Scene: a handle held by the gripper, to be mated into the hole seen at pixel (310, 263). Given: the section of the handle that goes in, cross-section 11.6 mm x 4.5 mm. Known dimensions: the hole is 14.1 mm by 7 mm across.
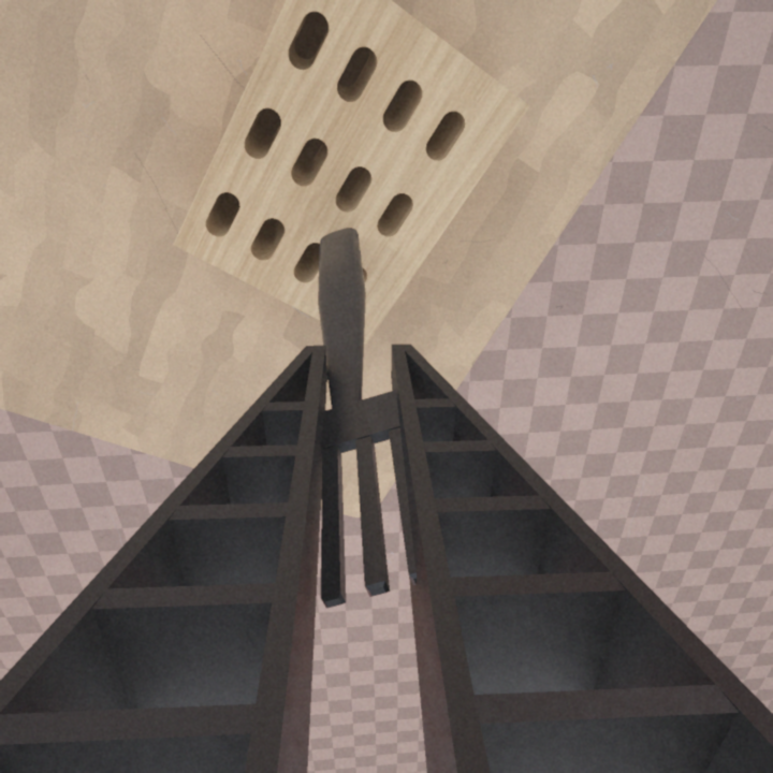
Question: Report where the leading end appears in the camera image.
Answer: (338, 234)
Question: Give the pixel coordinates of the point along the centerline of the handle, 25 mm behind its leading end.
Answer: (340, 265)
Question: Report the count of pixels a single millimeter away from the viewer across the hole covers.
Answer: 3.1
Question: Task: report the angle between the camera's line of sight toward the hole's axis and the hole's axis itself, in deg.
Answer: 21
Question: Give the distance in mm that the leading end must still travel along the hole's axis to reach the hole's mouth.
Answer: 3 mm
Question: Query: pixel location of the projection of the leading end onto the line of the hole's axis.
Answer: (310, 266)
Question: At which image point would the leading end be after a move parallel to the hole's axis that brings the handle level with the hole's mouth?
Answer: (338, 231)
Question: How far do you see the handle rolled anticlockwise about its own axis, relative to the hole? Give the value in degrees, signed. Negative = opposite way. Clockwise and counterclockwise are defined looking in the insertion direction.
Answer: -41
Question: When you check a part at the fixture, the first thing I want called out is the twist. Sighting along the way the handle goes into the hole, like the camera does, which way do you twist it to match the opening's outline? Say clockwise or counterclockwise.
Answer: counterclockwise
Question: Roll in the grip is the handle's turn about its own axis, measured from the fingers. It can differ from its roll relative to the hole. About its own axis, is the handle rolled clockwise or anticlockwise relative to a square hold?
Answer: Anticlockwise
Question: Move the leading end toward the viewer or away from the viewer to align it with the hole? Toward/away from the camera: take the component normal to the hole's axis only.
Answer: Away
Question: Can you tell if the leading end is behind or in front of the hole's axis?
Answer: In front
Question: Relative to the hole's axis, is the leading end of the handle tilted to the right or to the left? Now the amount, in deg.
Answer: 0°
